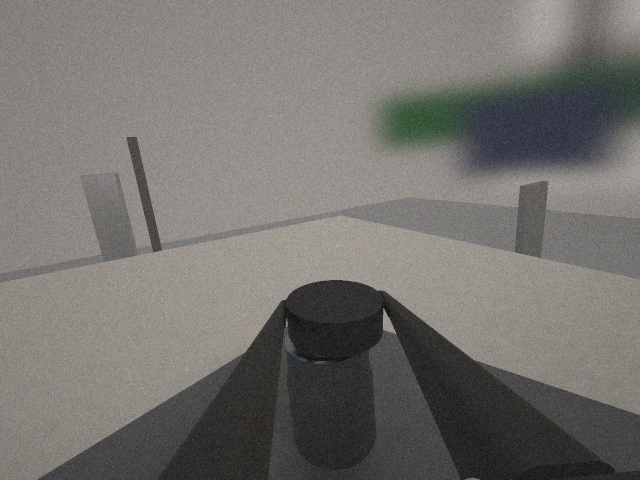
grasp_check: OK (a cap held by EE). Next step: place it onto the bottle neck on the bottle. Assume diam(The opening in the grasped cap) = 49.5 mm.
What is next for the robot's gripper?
Tilt the cap's upper end 3.0° left, pivoting on its leading end. Move the cap 6 mm left and 5 mm farther from the camera. Then slide it straight on.
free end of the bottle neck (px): (326, 335)
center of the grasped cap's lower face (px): (335, 328)
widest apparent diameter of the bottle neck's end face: 80 px
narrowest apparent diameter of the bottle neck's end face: 44 px
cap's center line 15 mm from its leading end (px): (334, 304)
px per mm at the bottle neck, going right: 1.7
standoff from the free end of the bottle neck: 7 mm
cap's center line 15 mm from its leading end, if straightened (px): (333, 304)
